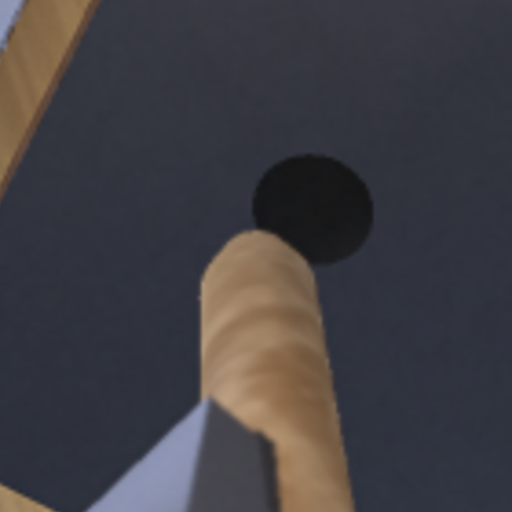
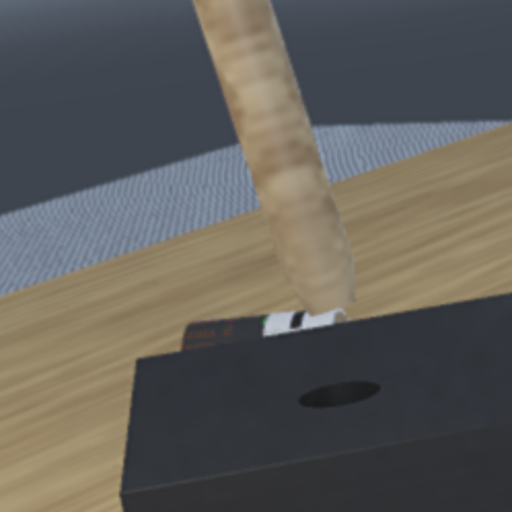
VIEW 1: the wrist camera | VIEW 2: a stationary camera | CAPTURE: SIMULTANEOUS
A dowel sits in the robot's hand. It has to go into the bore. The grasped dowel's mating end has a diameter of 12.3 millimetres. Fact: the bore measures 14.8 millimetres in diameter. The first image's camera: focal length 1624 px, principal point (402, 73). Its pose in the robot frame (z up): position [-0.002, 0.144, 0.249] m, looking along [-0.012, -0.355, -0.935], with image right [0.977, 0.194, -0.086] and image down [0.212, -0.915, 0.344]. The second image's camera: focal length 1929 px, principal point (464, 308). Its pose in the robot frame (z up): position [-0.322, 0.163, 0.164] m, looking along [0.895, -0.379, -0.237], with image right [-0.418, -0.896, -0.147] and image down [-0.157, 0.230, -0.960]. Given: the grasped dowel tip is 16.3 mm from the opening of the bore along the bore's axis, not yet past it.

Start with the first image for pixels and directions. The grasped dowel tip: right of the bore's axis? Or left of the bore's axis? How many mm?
Left, 4 mm
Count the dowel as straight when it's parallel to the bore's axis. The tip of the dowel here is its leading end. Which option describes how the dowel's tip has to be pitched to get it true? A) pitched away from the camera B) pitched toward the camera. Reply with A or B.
B
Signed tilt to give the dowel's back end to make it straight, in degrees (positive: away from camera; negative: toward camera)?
+6.7°
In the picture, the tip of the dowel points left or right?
left
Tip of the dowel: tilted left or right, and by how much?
Left by 10.3°
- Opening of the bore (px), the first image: (312, 210)
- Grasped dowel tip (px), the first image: (255, 265)
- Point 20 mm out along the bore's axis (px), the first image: (287, 288)
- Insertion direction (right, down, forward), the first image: [0.09, -0.34, 0.93]
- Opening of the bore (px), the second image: (339, 394)
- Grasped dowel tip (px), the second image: (332, 309)
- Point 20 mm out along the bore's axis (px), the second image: (320, 284)
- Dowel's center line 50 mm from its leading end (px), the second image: (241, 29)
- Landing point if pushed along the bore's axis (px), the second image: (348, 399)
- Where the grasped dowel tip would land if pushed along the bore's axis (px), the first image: (278, 203)
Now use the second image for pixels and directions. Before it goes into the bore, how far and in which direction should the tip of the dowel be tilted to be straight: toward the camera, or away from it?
8.9° away from the camera
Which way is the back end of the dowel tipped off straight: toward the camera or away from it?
The back end is tipped away from the camera.
